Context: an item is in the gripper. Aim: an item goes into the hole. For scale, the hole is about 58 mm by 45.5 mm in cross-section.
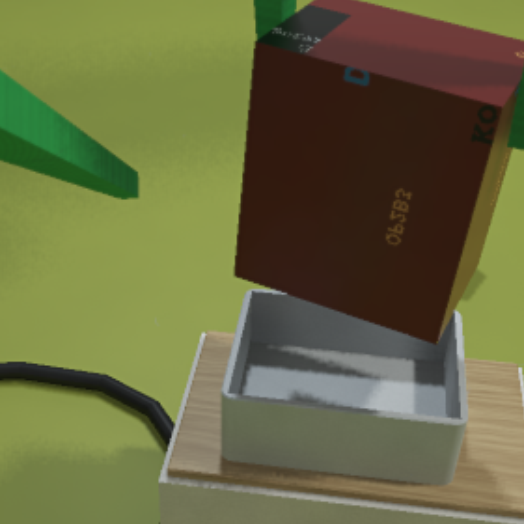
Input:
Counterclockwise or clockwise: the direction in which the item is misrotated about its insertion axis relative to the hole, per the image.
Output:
clockwise
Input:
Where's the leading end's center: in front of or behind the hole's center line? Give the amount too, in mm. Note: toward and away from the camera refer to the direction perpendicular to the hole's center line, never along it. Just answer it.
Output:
3 mm behind
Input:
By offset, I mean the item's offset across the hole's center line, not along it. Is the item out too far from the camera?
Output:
Yes
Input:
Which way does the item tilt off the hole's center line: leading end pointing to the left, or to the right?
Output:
left
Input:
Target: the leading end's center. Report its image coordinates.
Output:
(359, 270)
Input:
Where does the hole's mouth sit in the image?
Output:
(348, 350)
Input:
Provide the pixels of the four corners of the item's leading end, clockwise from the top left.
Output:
(295, 207), (478, 264), (436, 344), (233, 276)
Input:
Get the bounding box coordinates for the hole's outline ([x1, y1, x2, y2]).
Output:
[227, 291, 461, 419]
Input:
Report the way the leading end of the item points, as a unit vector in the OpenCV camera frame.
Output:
[-0.10, 0.75, 0.65]
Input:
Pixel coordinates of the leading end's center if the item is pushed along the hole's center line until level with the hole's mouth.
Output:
(350, 343)
